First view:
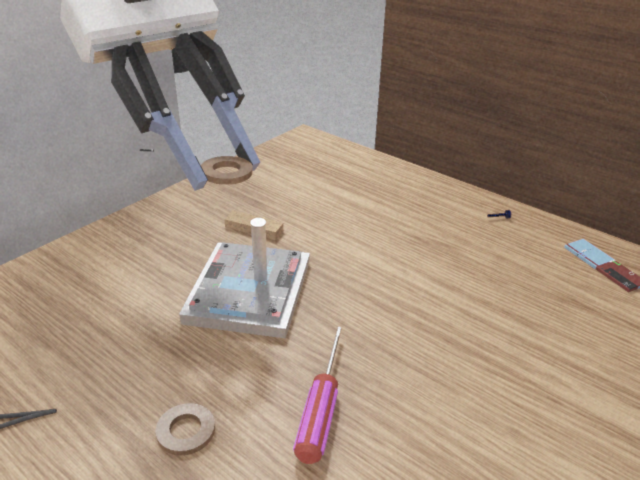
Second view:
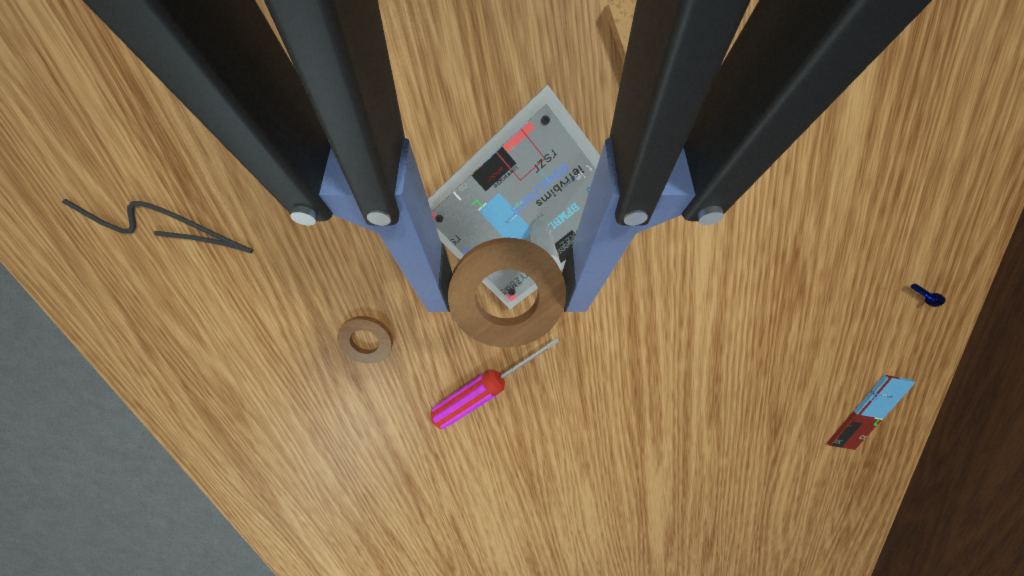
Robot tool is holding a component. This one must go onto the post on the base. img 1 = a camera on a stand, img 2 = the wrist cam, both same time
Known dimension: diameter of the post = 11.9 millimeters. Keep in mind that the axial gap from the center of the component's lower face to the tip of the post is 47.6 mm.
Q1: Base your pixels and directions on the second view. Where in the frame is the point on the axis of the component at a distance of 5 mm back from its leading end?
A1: [507, 298]
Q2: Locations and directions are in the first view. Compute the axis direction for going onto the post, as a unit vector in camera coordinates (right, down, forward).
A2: [-0.02, 0.82, 0.57]
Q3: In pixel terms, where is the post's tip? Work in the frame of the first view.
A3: [258, 222]
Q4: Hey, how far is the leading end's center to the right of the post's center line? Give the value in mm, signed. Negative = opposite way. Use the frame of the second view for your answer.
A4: -17.8
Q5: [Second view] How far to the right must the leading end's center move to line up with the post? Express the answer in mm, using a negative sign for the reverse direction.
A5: 17.8
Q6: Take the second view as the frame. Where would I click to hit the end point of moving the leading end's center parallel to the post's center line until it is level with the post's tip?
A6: [506, 243]
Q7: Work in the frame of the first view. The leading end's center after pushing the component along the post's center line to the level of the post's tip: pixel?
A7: [230, 224]
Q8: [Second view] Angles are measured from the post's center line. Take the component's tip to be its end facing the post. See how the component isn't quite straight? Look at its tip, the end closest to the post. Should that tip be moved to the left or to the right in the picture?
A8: Right
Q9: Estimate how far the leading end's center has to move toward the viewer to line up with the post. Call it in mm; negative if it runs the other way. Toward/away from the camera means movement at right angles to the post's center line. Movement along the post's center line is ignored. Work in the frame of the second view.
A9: -13.9
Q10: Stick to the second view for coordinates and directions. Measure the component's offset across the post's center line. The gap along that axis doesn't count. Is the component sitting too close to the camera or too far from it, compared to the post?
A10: Too close
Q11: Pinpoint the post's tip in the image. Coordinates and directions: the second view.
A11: [548, 266]
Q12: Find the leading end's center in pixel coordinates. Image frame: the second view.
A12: [506, 291]
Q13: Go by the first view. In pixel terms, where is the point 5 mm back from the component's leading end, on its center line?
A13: [226, 167]
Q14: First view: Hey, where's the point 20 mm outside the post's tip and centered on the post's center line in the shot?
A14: [257, 201]
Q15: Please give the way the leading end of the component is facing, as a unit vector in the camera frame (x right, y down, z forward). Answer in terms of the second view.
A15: [-0.05, -0.45, 0.89]
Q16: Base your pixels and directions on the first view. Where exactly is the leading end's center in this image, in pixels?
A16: [226, 173]
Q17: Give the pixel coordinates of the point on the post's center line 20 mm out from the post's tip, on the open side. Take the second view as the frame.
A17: [552, 285]
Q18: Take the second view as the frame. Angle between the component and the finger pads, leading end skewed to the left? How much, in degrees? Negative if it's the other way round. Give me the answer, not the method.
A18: 3
